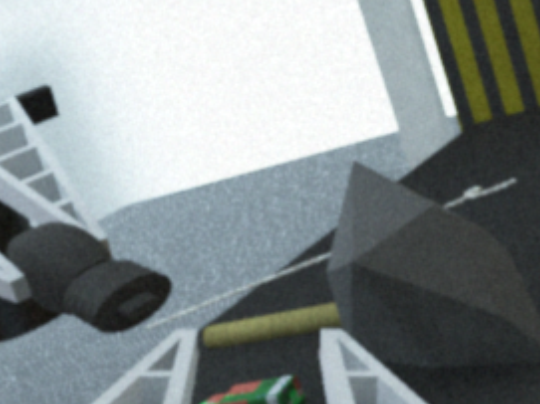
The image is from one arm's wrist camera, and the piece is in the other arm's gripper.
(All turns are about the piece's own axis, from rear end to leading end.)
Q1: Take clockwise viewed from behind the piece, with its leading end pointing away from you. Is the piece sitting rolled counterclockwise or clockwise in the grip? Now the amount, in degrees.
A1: clockwise, 4°
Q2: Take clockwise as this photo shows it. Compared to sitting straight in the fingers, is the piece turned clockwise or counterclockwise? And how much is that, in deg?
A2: counterclockwise, 4°
